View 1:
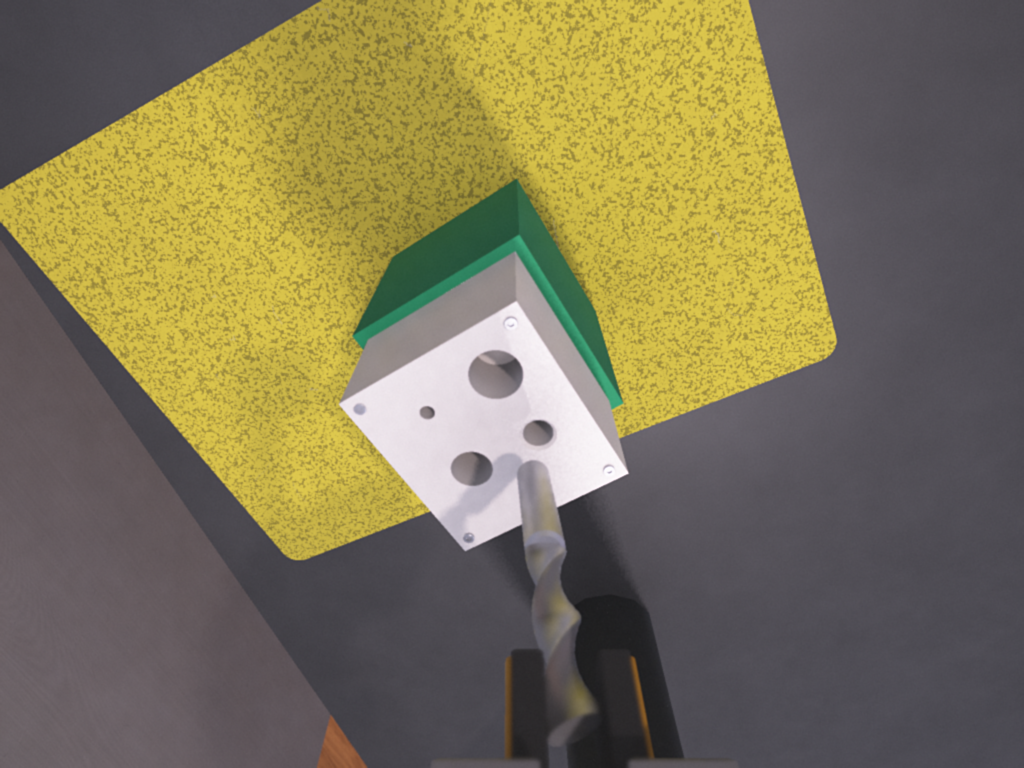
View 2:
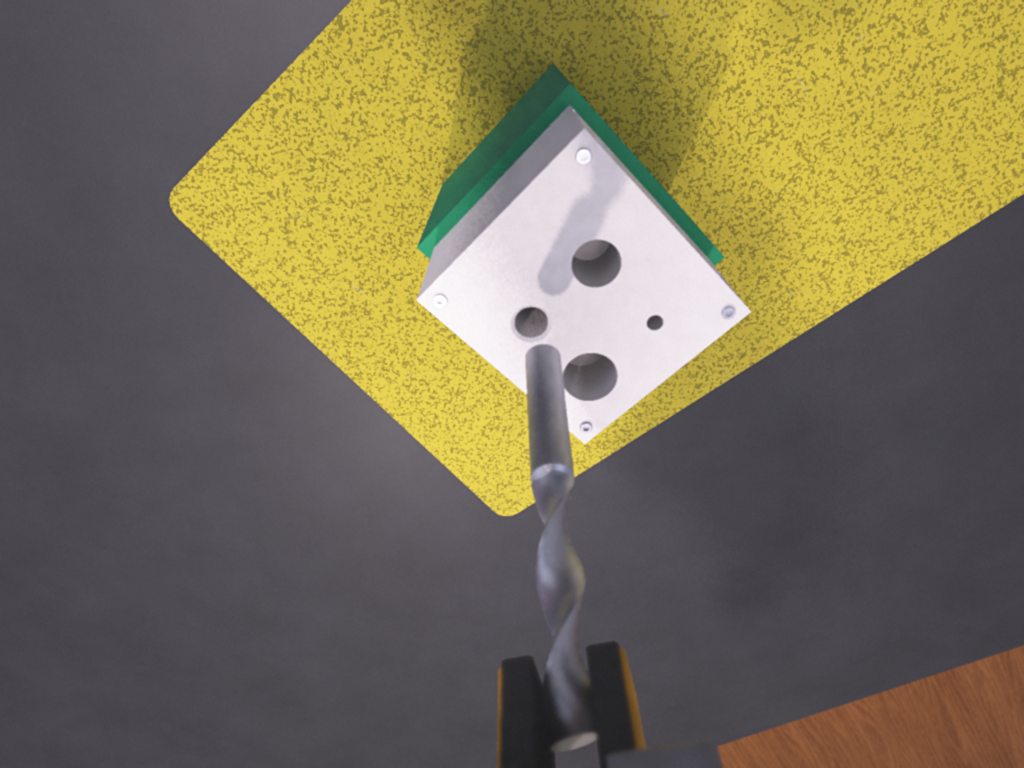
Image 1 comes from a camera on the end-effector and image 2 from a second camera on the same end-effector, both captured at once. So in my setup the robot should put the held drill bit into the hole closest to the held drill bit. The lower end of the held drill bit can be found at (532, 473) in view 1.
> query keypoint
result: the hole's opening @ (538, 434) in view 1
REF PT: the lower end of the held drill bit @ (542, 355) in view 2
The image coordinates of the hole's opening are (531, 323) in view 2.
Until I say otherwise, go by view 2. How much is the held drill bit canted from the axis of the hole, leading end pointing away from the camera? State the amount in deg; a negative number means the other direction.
-12
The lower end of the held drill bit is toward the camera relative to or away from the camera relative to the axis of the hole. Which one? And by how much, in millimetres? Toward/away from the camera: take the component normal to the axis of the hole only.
0 mm
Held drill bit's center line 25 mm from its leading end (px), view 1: (538, 507)
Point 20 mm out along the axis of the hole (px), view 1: (540, 466)
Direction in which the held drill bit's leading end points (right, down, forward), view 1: [-0.04, -0.28, 0.96]
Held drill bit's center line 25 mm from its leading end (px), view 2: (547, 413)
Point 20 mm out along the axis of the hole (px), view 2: (532, 350)
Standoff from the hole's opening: 24 mm
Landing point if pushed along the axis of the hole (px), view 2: (539, 322)
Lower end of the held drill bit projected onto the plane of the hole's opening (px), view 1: (530, 434)
